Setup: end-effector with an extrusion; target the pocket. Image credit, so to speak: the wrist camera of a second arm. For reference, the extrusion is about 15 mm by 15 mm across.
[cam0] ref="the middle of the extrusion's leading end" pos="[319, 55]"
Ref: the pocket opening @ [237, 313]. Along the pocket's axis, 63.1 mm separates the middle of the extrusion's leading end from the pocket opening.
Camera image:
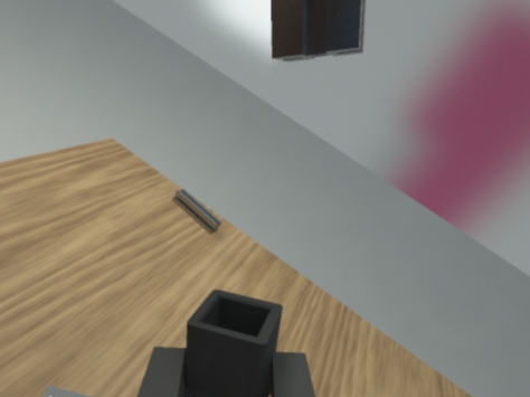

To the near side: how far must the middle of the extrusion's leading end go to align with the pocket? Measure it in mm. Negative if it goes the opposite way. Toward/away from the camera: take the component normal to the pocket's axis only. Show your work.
Leading end at [319, 55], pocket at [237, 313]
Gap along the axis ≈ 63.1 mm
Pushed straight in, it lands at [276, 331]
Its miss has a component of 11.2 px to the near side
Scale that way ≈ 2.02 px/mm
Offset = 11.2 / 2.02 = 5.5 mm
Answer: -5.5
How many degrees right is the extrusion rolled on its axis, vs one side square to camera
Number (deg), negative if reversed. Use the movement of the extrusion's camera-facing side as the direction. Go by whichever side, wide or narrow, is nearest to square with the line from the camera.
-8
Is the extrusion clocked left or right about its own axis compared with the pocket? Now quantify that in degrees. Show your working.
Across its leading end, its midline runs from [280, 60] to [361, 50]
Matched to the pocket, that would run from [280, 60] to [361, 50]
So it's rolled about 0°
Answer: 0°
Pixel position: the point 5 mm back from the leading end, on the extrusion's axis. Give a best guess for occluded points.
[320, 25]
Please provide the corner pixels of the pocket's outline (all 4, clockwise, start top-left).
[220, 295], [271, 307], [256, 335], [200, 320]
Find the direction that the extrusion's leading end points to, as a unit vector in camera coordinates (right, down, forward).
[0.08, 0.92, 0.38]
